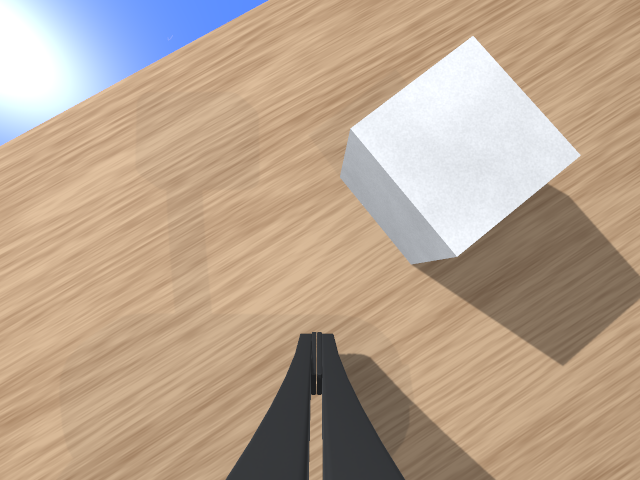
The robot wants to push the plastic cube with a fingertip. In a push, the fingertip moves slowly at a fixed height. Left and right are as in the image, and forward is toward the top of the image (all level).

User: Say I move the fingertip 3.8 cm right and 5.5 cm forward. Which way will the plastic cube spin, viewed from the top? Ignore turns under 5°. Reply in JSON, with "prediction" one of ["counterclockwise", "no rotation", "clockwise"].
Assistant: {"prediction": "no rotation"}

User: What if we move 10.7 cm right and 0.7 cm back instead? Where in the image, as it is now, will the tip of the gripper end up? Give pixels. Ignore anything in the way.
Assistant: (569, 358)

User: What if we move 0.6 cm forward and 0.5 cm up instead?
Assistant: (316, 328)
